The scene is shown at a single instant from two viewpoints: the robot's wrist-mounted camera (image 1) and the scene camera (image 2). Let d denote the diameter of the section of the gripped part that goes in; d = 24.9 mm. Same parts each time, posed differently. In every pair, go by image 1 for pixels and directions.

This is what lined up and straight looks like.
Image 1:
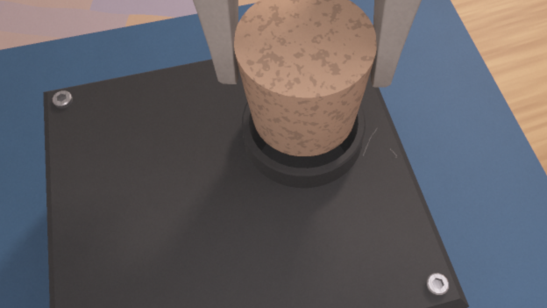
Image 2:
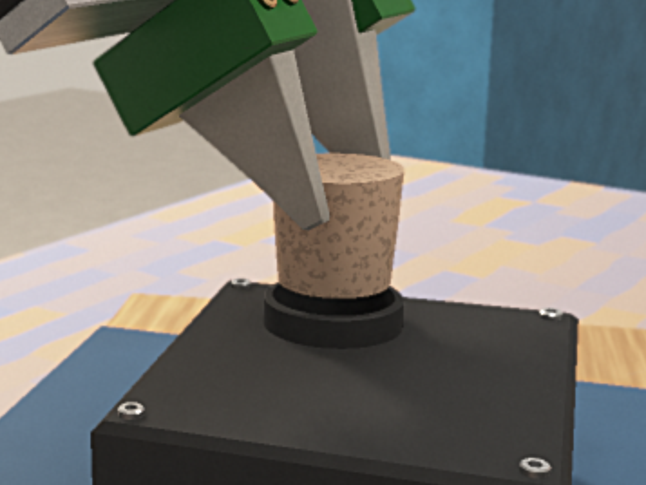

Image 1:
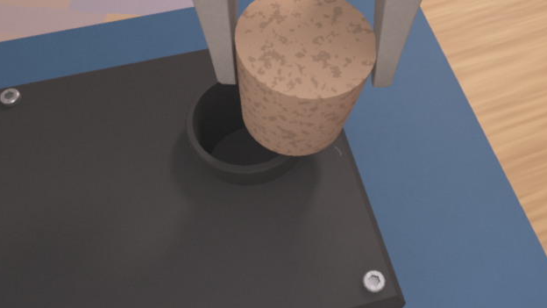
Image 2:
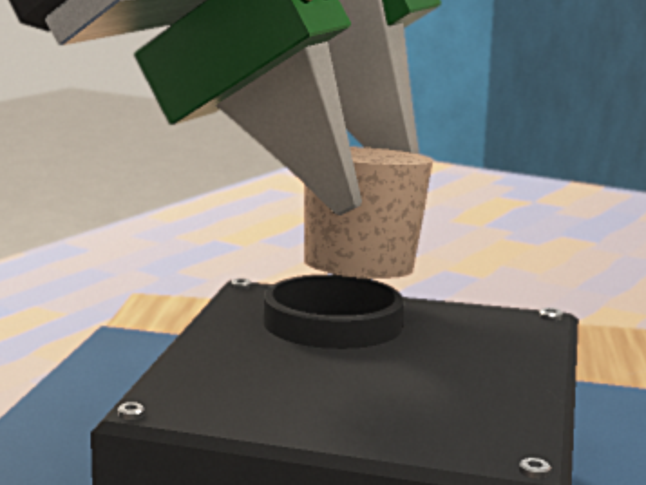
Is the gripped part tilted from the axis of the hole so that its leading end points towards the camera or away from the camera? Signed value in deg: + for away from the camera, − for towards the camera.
1
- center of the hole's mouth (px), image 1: (247, 117)
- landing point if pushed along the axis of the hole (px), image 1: (293, 119)
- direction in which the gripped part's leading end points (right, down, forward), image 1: [-0.12, 0.47, 0.87]

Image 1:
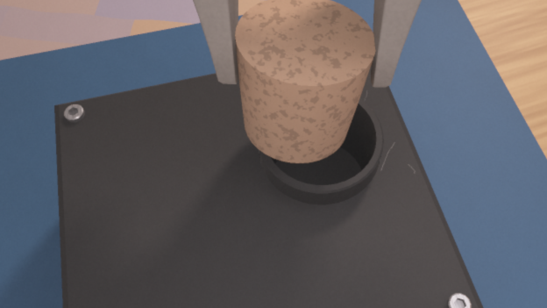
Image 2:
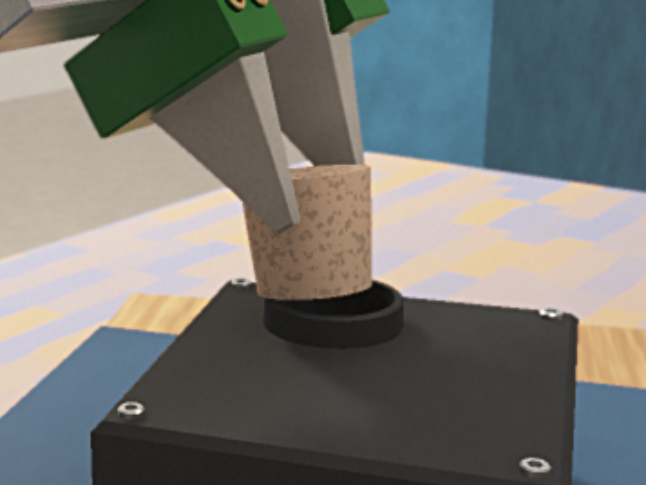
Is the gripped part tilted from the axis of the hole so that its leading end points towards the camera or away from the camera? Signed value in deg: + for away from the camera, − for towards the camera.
-10
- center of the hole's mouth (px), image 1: (320, 135)
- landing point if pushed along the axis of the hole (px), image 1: (296, 129)
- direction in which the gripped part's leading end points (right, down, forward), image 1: [-0.09, 0.62, 0.78]

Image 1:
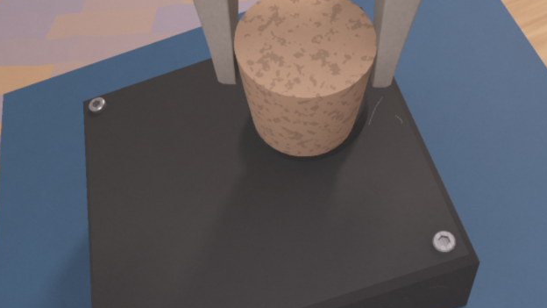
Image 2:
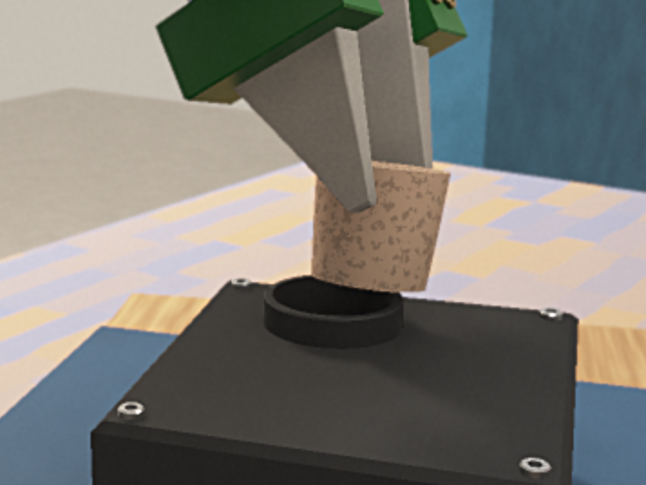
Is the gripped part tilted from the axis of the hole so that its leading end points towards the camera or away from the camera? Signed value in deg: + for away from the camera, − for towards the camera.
4
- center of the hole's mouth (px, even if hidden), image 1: (306, 96)
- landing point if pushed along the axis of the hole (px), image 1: (307, 122)
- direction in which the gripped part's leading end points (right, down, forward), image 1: [-0.01, 0.48, 0.88]

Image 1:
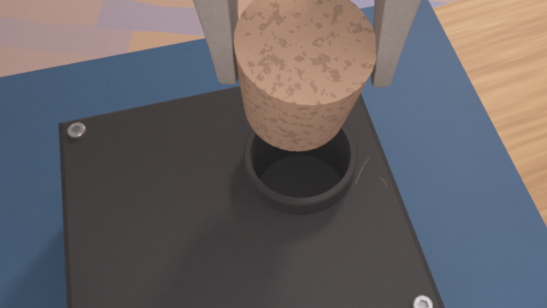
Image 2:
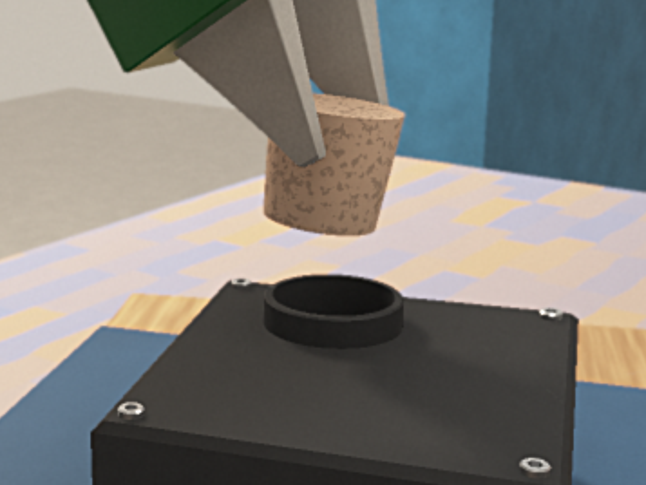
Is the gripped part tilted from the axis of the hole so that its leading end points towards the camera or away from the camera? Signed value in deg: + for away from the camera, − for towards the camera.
6
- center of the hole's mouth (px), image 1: (300, 151)
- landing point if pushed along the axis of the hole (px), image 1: (295, 141)
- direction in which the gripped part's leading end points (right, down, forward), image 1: [-0.10, 0.39, 0.92]

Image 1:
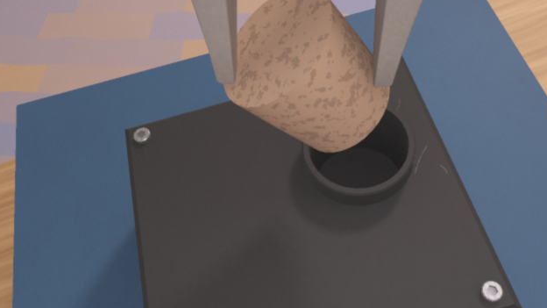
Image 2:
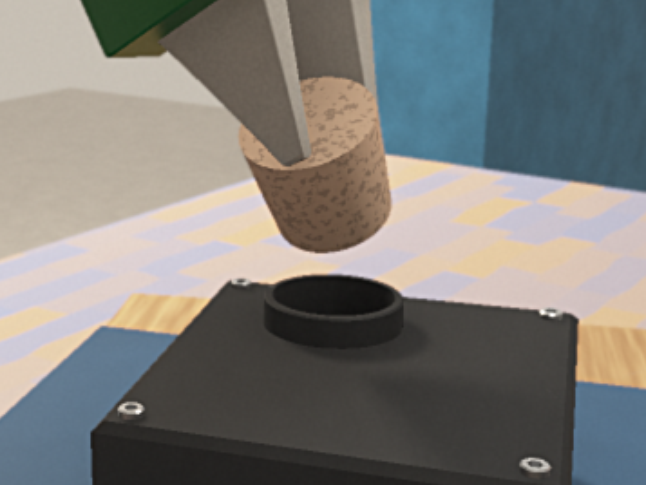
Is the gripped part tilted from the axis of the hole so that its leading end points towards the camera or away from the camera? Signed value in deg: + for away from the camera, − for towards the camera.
0
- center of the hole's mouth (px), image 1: (358, 143)
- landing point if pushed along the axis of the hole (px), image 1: (345, 147)
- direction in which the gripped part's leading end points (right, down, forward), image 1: [0.60, 0.40, 0.69]
